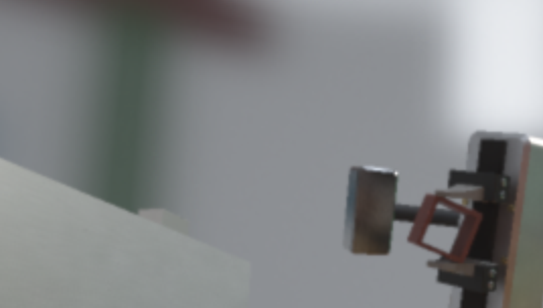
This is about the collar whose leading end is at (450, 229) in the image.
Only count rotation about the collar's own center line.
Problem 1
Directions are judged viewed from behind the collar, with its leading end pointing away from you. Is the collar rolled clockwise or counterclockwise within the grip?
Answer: counterclockwise
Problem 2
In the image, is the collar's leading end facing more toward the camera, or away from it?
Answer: toward
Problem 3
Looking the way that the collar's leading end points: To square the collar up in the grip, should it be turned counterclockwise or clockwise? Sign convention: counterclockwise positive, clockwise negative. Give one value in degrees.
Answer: -17
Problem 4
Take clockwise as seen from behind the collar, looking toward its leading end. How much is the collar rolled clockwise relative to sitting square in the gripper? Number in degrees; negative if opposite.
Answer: -17
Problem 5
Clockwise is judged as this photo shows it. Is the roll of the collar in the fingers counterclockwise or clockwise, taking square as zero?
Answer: clockwise
